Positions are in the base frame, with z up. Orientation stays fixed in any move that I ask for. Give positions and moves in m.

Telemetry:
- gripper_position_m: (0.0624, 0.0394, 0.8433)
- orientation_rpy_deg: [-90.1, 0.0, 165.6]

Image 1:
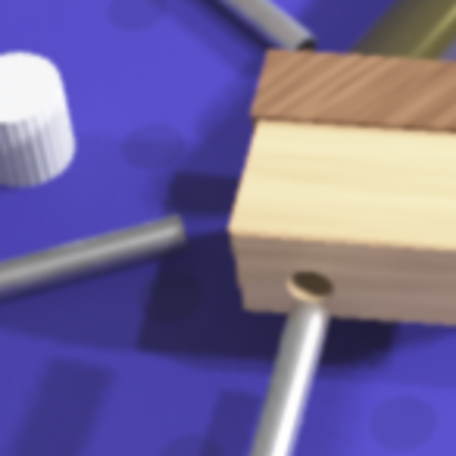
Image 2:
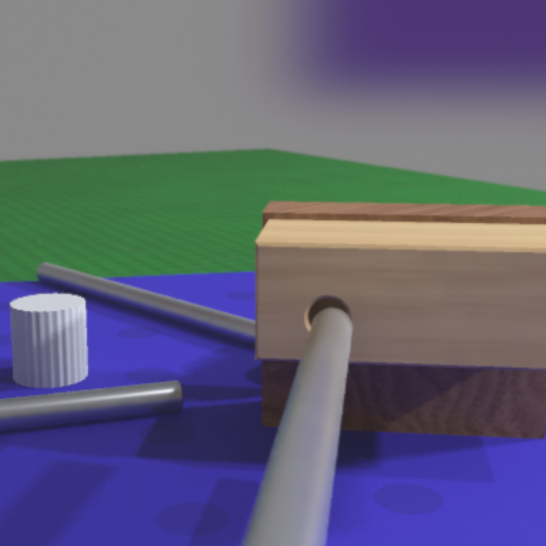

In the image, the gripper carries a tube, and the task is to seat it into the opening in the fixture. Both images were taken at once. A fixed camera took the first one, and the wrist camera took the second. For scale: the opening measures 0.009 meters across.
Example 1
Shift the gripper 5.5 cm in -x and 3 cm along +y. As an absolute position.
(0.0074, 0.0694, 0.8433)
